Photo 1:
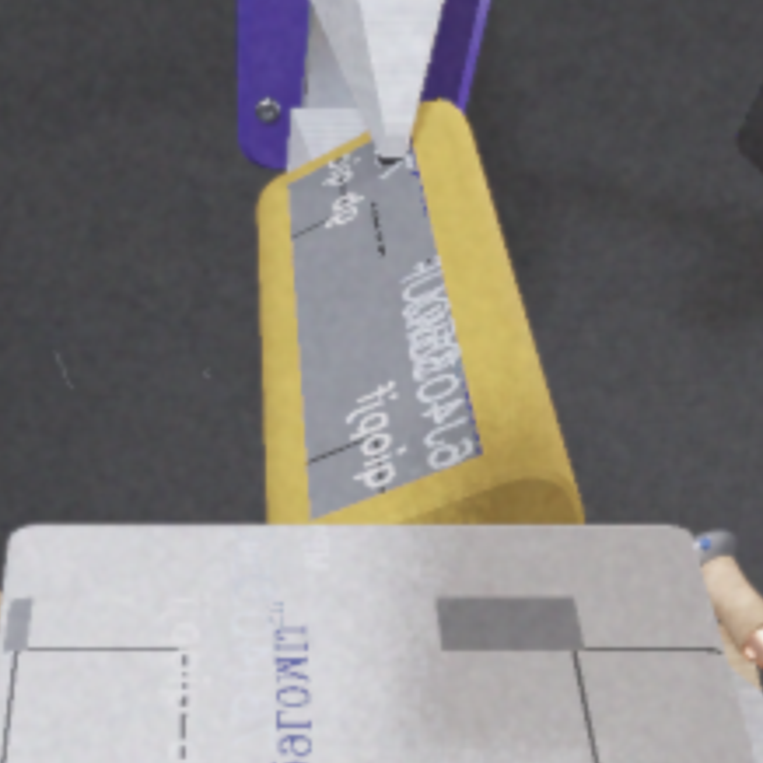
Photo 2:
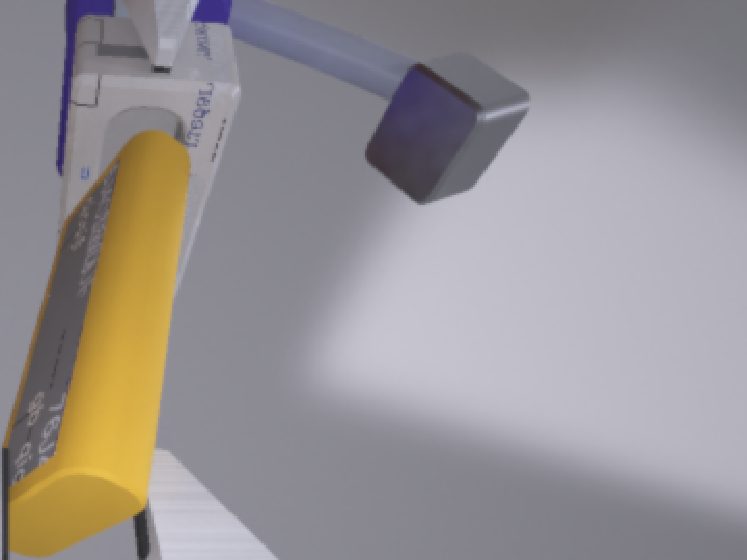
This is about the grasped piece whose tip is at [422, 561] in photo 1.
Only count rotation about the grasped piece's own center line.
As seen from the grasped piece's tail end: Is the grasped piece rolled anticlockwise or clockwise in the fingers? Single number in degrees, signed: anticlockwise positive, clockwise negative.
-28.5
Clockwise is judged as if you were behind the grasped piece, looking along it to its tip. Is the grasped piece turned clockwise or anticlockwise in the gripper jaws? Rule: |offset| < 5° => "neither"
clockwise
